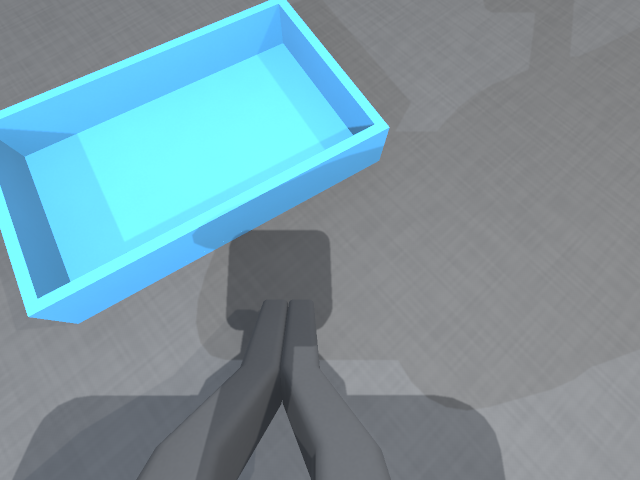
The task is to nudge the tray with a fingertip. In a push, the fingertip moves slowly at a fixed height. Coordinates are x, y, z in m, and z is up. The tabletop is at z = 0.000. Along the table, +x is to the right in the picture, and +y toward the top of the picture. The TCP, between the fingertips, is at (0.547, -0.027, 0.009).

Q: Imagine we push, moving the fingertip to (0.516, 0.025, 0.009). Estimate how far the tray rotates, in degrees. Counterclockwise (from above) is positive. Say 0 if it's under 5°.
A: 0

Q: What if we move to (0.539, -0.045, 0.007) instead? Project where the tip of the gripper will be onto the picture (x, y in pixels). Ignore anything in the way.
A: (265, 373)
